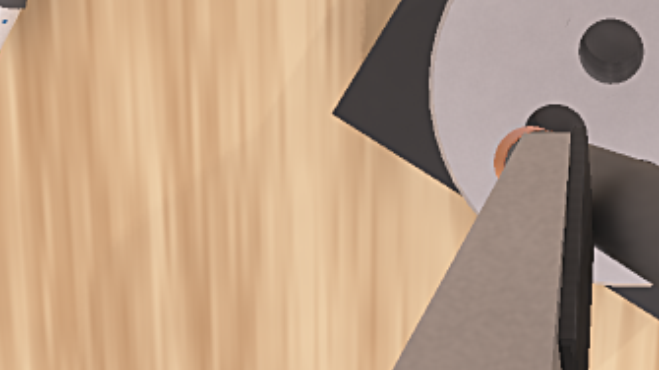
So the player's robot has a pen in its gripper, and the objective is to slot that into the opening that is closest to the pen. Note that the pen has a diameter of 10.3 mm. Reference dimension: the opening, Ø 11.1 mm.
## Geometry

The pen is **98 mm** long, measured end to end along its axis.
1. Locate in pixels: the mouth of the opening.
(555, 135)
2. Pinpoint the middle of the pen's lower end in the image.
(528, 161)
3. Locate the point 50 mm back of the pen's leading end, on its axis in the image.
(616, 203)
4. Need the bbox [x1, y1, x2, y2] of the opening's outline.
[523, 104, 587, 167]
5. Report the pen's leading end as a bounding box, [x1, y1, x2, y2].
[500, 133, 556, 190]
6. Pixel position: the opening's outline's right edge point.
(587, 135)
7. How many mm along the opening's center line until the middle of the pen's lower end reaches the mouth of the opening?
Unclear from nearly end-on: probably 25 to 48 mm. A look from the side would settle it.
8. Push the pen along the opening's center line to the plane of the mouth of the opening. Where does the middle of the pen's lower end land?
(546, 112)
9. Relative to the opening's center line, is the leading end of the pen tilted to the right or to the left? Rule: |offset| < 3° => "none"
left
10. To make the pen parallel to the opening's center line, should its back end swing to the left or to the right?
left
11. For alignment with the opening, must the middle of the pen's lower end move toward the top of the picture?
no
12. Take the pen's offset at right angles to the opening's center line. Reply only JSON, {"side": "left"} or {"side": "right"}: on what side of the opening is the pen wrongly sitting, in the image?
{"side": "left"}
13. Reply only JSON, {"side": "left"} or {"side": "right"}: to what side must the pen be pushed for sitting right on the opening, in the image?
{"side": "right"}
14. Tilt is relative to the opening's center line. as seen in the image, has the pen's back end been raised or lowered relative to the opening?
it's been raised.
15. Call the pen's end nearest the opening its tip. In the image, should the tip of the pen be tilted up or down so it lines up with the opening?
up
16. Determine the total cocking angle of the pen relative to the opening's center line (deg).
17°
